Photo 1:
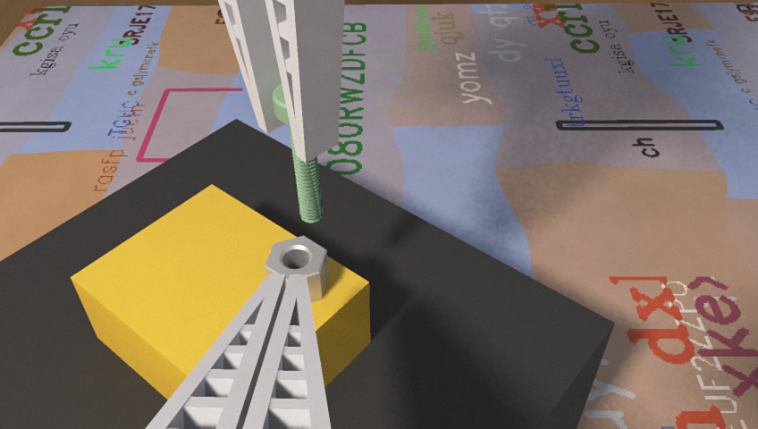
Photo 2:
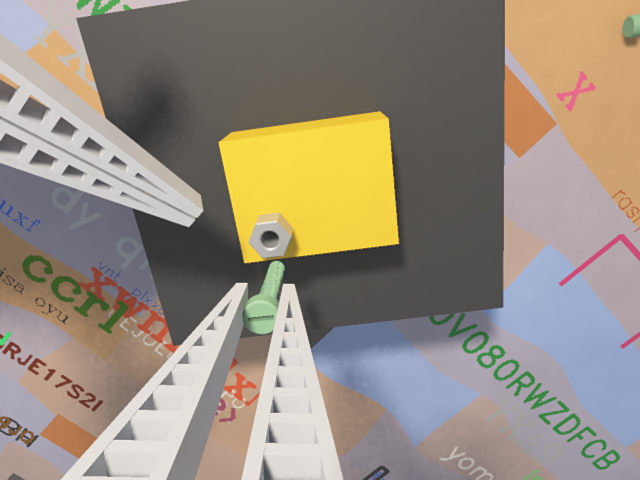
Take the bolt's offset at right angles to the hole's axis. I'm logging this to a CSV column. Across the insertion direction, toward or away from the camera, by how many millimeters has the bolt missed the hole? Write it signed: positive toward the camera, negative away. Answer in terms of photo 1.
-7.4
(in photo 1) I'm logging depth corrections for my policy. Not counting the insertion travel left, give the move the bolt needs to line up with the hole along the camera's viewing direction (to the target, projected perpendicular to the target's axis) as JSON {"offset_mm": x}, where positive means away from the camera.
{"offset_mm": -7.4}
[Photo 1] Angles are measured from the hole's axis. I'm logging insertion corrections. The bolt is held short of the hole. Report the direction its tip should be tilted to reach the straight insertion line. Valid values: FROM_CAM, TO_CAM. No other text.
TO_CAM
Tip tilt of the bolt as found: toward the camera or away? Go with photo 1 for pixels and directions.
As found, the tip is tilted 3° away from the camera.
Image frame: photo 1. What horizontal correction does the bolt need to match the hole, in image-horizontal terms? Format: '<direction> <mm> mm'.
left 5.2 mm
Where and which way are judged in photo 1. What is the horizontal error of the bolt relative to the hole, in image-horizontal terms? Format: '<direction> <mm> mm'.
right 5.2 mm
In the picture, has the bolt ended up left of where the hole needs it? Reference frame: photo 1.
No
